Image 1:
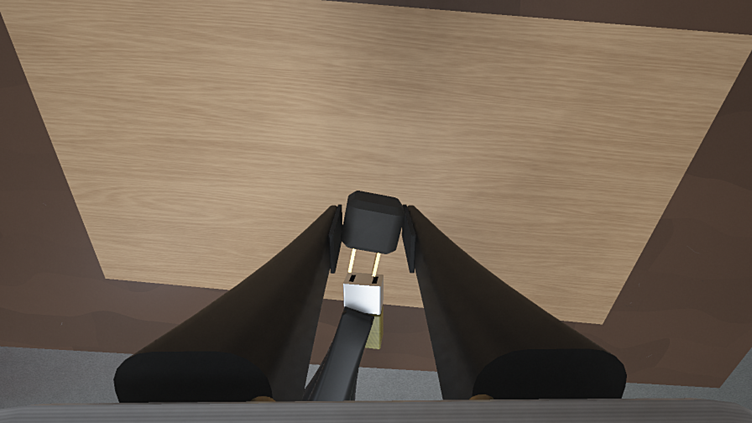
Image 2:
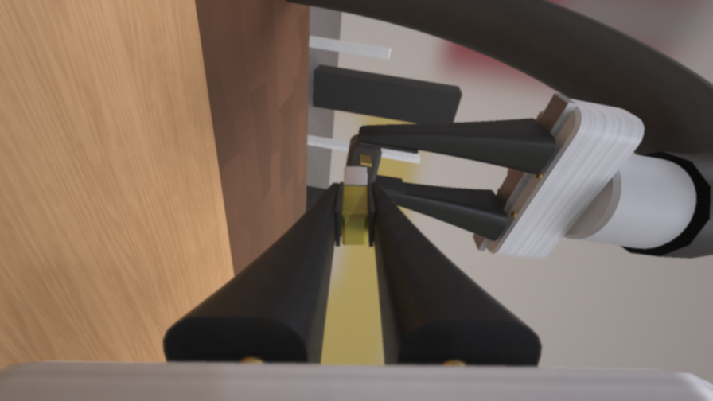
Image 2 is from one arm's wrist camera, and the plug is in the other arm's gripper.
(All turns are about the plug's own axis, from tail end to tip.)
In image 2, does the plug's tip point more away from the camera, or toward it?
Toward
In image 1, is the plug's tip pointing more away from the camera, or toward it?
Away
